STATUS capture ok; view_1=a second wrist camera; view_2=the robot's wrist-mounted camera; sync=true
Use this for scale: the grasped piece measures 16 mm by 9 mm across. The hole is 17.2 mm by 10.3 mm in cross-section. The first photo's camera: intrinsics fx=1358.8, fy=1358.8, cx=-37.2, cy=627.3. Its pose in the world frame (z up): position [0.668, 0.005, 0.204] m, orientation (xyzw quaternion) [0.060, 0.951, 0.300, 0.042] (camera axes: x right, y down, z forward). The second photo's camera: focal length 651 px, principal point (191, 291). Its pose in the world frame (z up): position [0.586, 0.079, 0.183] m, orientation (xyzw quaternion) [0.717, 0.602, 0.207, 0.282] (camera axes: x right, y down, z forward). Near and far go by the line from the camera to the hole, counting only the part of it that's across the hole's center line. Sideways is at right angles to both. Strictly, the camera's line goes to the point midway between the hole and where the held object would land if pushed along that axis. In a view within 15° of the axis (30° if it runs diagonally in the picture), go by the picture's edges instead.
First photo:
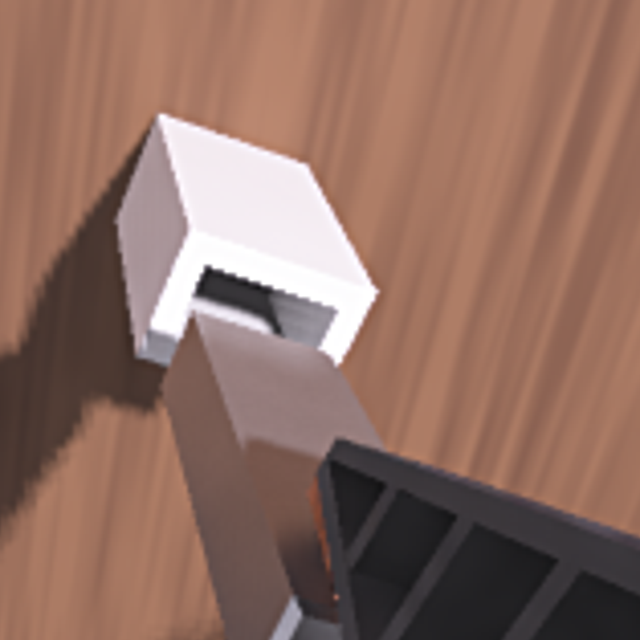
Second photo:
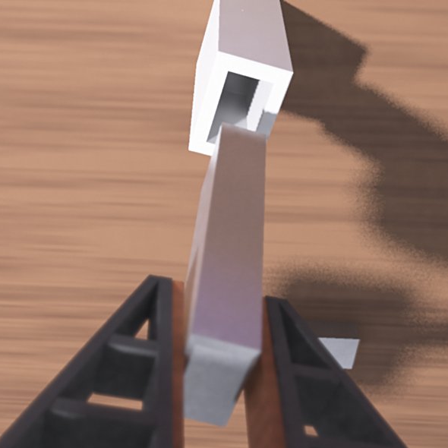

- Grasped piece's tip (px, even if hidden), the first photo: (243, 366)
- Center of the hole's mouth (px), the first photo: (254, 326)
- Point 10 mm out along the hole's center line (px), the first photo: (266, 361)
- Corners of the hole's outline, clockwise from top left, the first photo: (204, 263), (341, 309), (302, 385), (170, 342)
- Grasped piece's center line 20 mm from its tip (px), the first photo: (274, 442)
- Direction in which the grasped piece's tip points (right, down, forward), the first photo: [0.03, -0.53, 0.85]
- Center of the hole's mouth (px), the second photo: (238, 113)
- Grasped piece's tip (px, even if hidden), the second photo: (232, 161)
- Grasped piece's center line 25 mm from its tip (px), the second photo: (225, 230)
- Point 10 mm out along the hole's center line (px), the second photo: (239, 135)
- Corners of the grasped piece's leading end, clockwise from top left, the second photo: (225, 125), (260, 135), (240, 194), (206, 185)
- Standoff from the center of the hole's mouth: 14.7 mm
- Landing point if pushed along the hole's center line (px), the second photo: (232, 127)
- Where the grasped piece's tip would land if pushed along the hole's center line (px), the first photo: (228, 314)
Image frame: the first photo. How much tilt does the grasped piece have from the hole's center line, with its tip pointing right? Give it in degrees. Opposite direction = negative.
-2
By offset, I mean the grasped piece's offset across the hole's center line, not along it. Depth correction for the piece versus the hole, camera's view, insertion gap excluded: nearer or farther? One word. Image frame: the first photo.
farther
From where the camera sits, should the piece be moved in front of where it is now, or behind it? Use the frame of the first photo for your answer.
behind
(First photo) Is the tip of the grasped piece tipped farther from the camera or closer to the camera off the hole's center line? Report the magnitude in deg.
3 deg farther
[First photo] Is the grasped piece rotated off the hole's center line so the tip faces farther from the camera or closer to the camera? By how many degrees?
3 deg farther
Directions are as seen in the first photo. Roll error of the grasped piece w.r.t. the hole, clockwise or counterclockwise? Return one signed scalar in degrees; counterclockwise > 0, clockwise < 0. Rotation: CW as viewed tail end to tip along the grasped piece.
1
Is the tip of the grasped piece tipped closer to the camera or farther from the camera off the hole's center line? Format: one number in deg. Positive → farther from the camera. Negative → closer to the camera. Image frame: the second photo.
1
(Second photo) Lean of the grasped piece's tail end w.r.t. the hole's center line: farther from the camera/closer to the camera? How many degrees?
1 deg closer
